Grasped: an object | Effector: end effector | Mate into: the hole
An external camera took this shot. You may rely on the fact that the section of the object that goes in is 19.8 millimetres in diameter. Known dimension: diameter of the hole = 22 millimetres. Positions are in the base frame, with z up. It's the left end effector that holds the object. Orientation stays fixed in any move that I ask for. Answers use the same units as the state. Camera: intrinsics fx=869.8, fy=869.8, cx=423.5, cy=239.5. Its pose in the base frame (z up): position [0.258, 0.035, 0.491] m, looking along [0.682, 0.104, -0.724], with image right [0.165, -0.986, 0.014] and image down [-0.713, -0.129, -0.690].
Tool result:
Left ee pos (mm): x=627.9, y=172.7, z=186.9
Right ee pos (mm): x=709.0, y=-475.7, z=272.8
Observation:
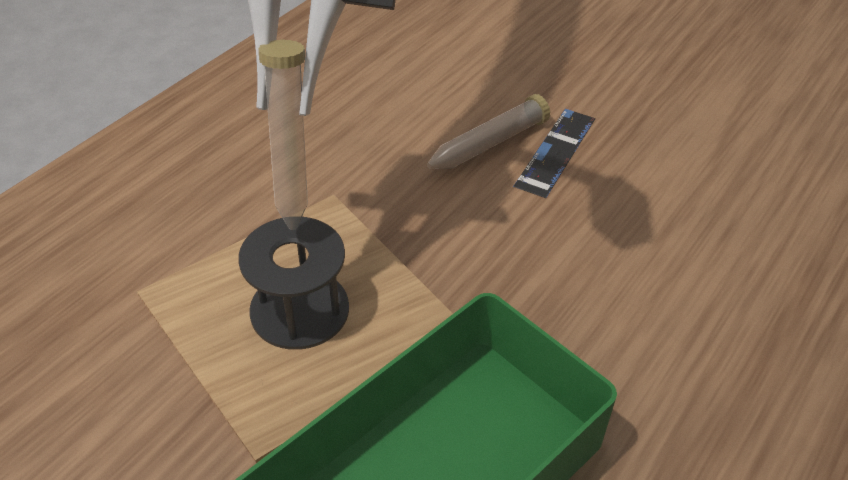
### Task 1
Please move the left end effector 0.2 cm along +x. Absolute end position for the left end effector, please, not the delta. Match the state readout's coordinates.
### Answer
x=629.9, y=172.7, z=186.9
